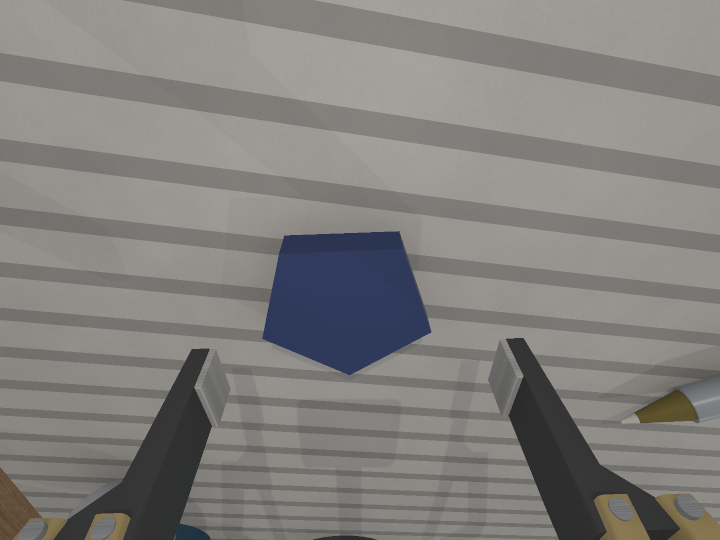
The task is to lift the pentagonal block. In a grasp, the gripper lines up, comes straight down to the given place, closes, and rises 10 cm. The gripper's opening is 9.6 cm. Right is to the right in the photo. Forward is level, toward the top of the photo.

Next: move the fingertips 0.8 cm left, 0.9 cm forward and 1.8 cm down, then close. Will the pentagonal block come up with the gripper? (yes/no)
yes
